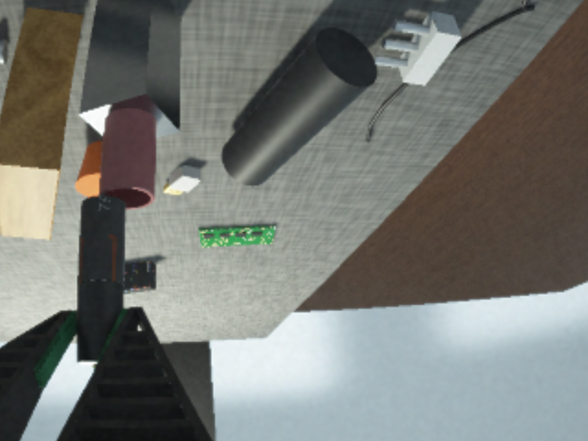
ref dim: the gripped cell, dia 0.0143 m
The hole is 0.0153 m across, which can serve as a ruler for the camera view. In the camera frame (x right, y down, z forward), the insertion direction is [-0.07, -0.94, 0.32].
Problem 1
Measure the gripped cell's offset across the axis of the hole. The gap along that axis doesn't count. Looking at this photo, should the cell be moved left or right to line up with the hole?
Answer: It should be moved right.

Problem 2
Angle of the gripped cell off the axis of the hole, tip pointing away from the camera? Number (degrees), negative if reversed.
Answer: 0

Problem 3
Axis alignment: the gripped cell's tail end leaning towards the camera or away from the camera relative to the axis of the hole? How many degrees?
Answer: 0 deg

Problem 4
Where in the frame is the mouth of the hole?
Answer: (126, 198)

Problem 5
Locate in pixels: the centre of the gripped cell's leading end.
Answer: (103, 203)

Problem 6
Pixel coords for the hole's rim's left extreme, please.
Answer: (103, 197)

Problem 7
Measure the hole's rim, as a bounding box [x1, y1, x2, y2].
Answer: [103, 188, 150, 208]

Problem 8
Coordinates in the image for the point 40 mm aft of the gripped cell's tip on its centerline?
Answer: (100, 329)

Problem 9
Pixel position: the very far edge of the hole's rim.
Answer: (125, 208)

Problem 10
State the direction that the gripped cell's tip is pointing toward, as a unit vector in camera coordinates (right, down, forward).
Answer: [-0.07, -0.94, 0.32]

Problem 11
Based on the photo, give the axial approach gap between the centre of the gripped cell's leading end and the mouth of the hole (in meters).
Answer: 0.0018 m

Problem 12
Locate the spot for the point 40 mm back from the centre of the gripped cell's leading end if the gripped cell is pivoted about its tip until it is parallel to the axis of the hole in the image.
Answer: (100, 329)

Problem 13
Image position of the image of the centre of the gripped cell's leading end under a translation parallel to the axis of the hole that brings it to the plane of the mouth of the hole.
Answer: (103, 198)
